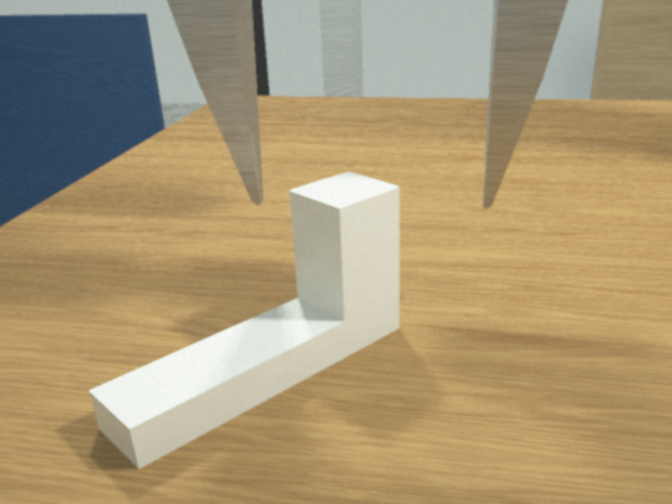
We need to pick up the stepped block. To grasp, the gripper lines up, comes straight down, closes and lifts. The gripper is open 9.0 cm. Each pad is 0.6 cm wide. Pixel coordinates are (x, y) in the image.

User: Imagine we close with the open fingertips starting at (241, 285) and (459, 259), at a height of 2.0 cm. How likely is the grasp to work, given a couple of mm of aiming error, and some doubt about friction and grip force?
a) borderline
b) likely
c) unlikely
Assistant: a
